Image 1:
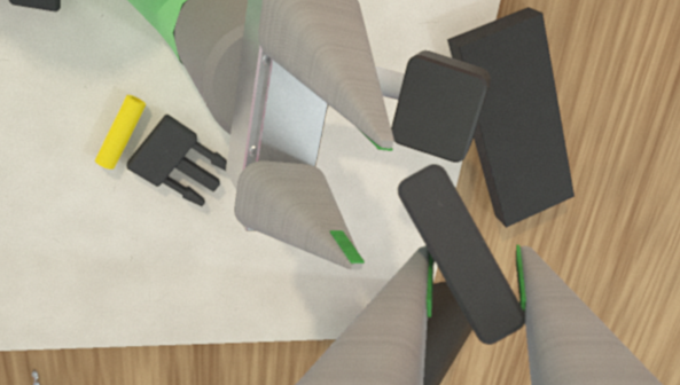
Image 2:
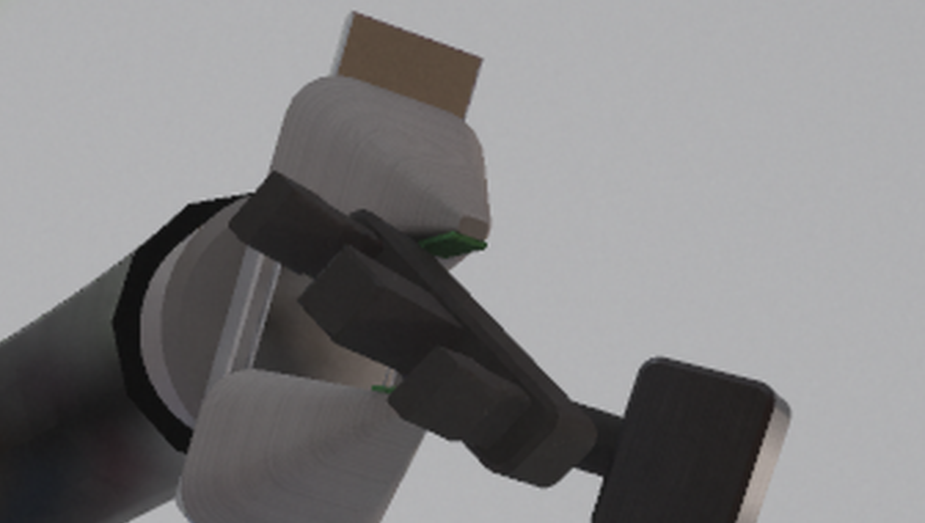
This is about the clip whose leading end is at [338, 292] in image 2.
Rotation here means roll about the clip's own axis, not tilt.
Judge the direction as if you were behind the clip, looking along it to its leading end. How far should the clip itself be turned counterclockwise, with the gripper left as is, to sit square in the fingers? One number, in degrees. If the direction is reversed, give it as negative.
-29

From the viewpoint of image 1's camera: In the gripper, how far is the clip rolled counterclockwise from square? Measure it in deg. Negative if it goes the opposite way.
29

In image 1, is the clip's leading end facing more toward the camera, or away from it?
away
